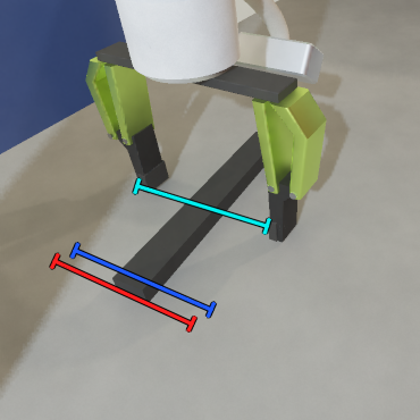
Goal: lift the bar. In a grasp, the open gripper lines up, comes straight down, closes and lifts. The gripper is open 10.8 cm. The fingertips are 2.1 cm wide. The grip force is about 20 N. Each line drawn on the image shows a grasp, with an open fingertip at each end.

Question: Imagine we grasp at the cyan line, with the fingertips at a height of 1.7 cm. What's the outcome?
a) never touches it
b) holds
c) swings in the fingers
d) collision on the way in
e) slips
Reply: a
